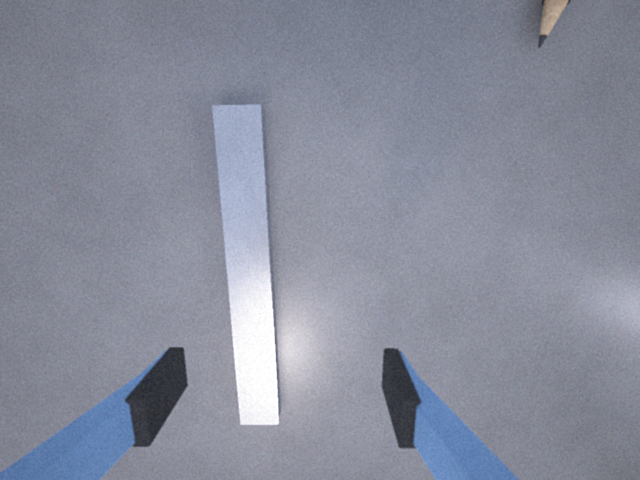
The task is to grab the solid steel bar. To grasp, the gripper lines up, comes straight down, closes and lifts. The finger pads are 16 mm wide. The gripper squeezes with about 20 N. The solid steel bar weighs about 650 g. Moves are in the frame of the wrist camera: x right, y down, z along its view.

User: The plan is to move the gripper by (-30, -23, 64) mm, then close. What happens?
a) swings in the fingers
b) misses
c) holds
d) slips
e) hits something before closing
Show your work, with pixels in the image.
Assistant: Open fingertips: (184, 288) and (314, 289)
Their height above the table: 21 mm
Way in: clear.
Between the pads: nothing. They close 8 mm short of it.
Answer: b
